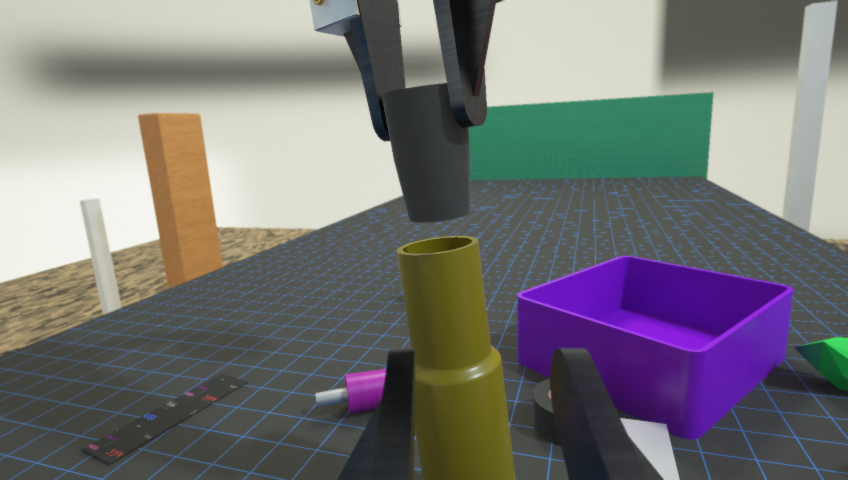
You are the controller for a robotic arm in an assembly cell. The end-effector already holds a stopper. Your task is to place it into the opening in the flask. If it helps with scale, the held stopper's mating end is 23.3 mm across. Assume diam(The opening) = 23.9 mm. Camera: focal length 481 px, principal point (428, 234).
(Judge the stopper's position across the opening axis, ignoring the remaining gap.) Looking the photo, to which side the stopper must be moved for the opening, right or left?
Left
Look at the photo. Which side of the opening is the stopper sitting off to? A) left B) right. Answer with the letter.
B
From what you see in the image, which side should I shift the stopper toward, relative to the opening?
The left
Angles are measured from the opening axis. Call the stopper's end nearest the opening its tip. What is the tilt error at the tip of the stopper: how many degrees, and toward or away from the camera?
3° away from the camera
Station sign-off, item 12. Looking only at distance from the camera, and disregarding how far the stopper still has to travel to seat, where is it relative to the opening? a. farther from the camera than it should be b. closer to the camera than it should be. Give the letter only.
b
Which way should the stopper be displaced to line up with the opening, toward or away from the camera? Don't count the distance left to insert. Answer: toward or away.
away
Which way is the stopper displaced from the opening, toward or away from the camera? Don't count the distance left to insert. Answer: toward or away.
toward
